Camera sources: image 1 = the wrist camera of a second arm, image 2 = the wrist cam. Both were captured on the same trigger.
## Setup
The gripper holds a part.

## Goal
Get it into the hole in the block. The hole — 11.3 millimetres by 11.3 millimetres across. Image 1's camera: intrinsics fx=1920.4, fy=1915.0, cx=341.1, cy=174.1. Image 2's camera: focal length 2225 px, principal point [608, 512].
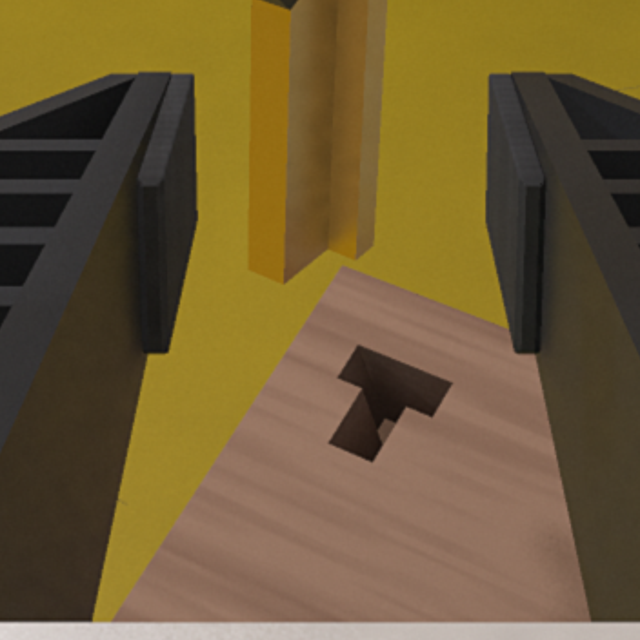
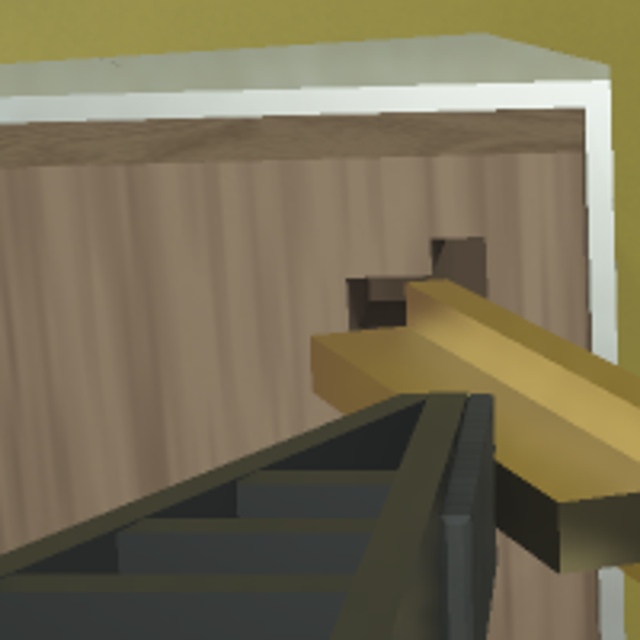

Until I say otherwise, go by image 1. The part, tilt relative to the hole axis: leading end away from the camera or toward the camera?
toward
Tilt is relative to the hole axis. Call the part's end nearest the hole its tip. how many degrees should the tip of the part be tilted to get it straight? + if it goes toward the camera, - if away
-17°
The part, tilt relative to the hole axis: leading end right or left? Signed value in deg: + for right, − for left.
-18
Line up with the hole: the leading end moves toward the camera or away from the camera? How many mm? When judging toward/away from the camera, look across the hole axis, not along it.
toward, 1.7 mm
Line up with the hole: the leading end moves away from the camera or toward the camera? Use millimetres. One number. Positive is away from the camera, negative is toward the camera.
-1.7
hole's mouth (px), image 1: [377, 407]
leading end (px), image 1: [297, 251]
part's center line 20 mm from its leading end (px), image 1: [303, 56]
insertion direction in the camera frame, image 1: [0.20, 0.59, 0.78]
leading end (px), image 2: [380, 356]
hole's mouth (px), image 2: [418, 308]
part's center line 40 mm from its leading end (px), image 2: [629, 516]
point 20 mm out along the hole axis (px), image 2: [395, 368]
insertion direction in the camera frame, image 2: [0.00, -0.30, 0.95]
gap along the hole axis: 27.0 mm
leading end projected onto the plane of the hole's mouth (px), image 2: [413, 276]
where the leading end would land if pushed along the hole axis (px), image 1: [354, 400]
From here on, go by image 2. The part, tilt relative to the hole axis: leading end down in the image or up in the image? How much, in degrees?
0°
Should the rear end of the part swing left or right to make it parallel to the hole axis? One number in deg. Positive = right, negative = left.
-25
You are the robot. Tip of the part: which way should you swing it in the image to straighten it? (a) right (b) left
a
